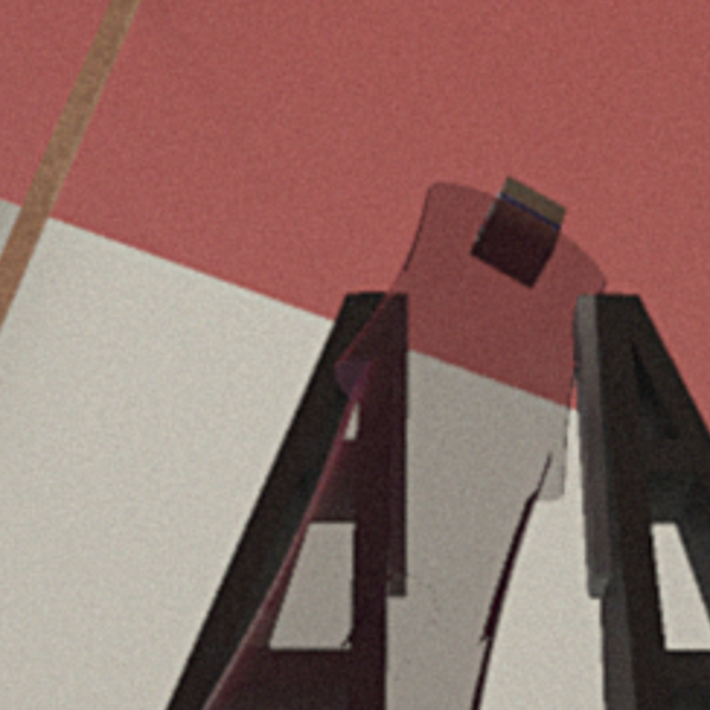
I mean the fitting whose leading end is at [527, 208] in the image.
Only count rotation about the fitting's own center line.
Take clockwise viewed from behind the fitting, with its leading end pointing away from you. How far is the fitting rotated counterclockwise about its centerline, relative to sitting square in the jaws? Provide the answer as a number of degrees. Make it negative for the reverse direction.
-27
